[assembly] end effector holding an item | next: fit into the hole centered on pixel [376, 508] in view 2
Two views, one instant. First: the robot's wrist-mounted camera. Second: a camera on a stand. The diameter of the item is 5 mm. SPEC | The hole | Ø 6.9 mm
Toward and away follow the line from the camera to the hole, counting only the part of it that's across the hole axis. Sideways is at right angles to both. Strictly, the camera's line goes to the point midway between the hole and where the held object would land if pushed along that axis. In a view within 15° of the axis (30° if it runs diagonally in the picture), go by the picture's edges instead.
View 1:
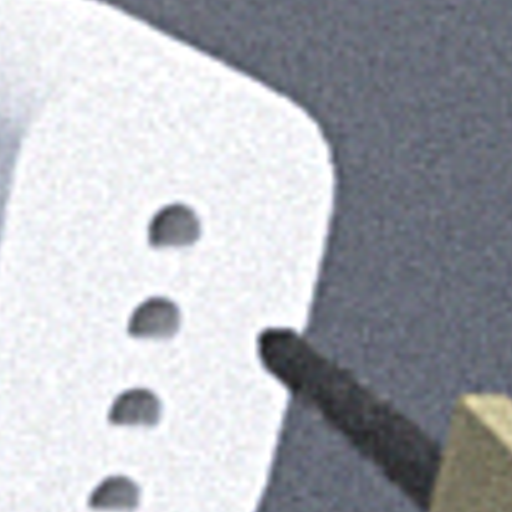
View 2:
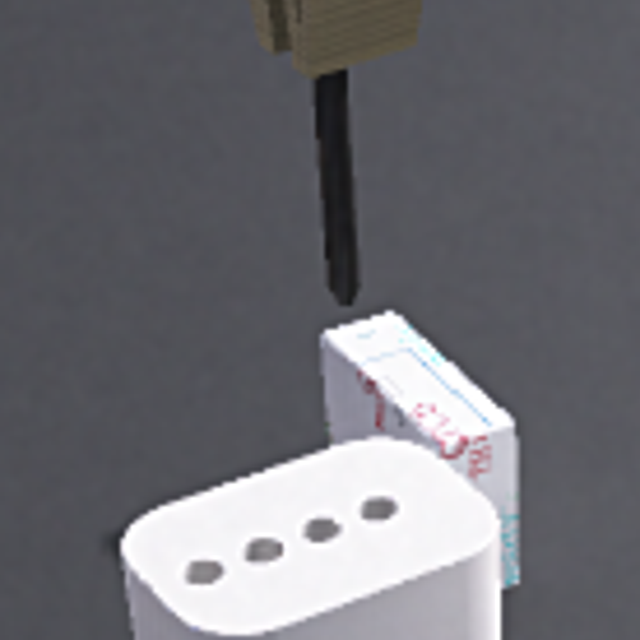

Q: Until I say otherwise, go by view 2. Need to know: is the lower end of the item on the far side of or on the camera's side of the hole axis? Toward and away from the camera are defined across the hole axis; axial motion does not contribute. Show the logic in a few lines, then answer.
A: View 2: tip at (345, 302), hole at (376, 508)
View 1: tip at (266, 338), hole at (174, 233)
Let g be the gap along the axis, d the offset away from view 2's camera, and s the offset to the right in view 2
s ≈ -2.7 mm
In view 2 it looks 30.9 mm out along the axis: 0.83 g + 0.56 d = 30.9
In view 1 it looks 12.4 mm out along the axis: 0.51 g - 0.86 d + 0.02 s = 12.4
Solving: g = 33.6 mm, d = 5.4 mm
Final answer: far side

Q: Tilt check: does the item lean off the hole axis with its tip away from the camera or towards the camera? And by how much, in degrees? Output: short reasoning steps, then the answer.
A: If it were straight, the item would be seen about 61° from end-on
It's seen about 61° from end-on
Its back end leans 61 - 61 = 0°
Final answer: 0°

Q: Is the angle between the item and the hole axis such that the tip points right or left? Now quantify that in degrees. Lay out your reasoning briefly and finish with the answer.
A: Tip at (345, 302)
30 mm back along its center line: (332, 113)
If it were straight, that would be at (332, 113)
The difference has a component of 0.0 px right
At about 7.0 px/mm, that's 0.0 / 7.0 = 0.0 mm
Its back end leans asin(0.0 / 30) = 0° that way
Final answer: 0°
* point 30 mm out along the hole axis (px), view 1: (303, 332)
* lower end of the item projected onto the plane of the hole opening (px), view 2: (358, 490)
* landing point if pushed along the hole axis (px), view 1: (124, 225)
